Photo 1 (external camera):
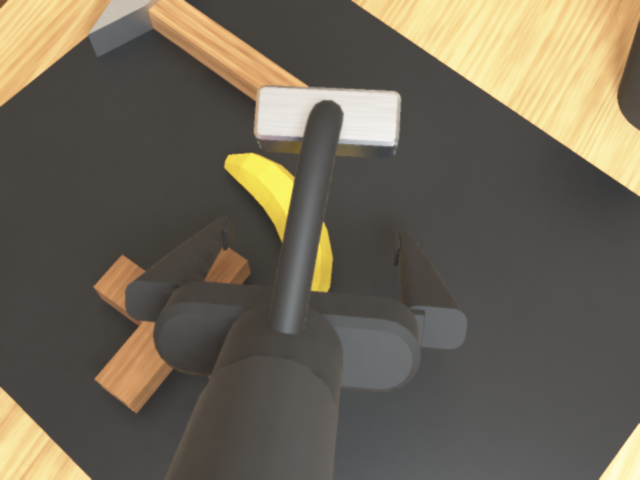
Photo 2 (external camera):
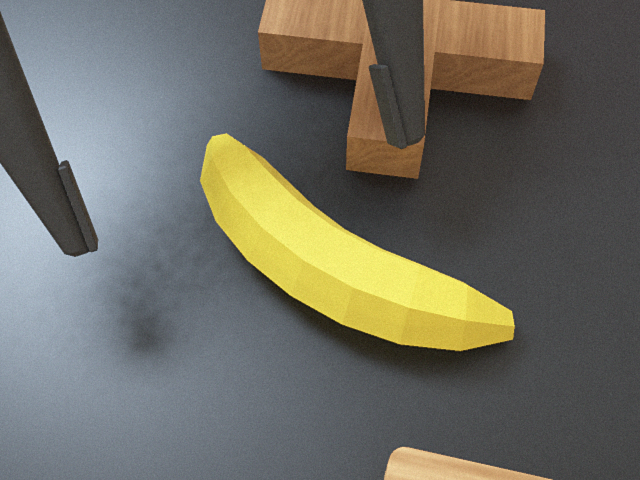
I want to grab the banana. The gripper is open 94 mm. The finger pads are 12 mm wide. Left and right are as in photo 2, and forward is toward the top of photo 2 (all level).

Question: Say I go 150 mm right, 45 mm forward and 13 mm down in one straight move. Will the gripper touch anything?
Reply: Yes.
